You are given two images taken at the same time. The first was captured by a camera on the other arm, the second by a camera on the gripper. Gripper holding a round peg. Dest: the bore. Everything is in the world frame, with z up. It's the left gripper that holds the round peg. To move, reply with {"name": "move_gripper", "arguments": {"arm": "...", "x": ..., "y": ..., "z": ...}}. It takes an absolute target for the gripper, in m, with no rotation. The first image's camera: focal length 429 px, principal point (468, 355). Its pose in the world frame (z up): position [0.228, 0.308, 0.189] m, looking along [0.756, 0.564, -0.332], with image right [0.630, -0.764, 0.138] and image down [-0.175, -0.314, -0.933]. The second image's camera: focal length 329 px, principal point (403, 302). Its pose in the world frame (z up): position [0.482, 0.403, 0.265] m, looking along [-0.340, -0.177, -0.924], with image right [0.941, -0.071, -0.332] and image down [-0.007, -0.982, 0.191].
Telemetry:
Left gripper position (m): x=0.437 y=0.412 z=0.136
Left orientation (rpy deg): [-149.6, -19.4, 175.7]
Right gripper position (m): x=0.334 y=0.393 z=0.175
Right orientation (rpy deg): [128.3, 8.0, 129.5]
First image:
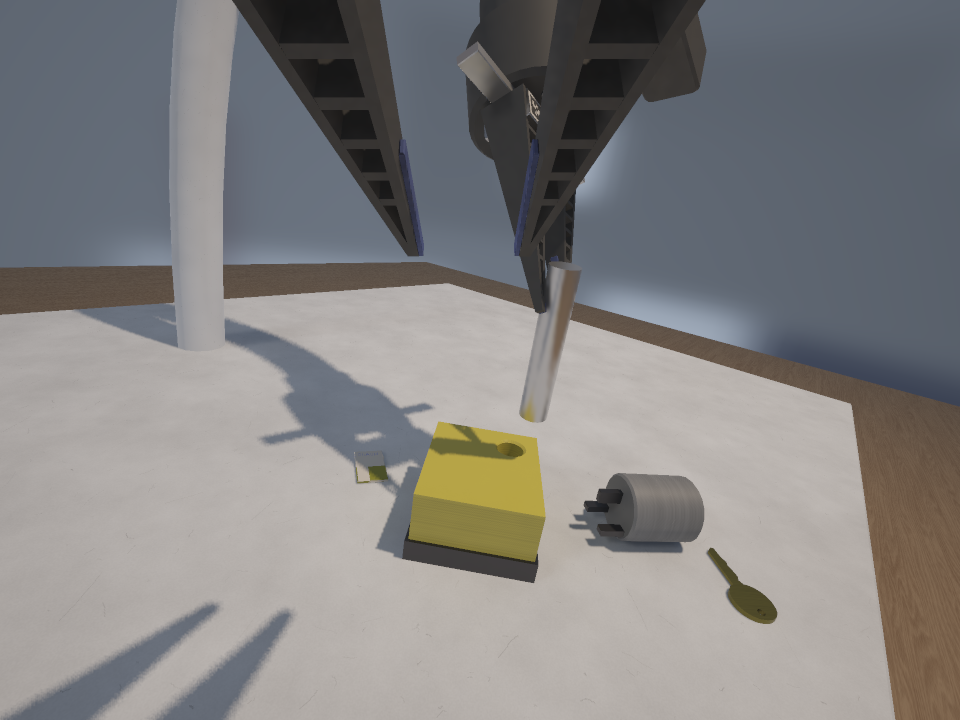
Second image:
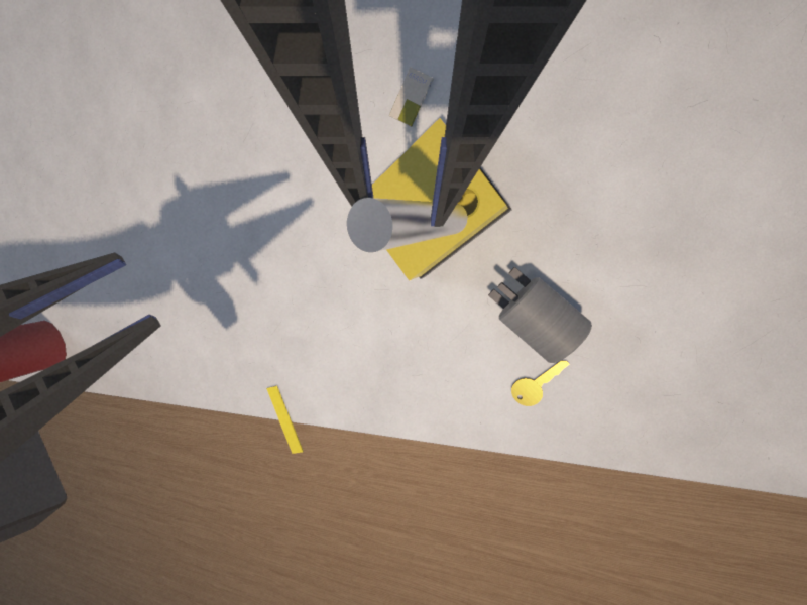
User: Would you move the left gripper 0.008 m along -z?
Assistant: {"name": "move_gripper", "arguments": {"arm": "left", "x": 0.437, "y": 0.412, "z": 0.128}}

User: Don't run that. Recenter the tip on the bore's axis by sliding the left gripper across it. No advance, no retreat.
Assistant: {"name": "move_gripper", "arguments": {"arm": "left", "x": 0.439, "y": 0.424, "z": 0.136}}

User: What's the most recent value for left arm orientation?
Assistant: [-149.6, -19.4, 175.7]
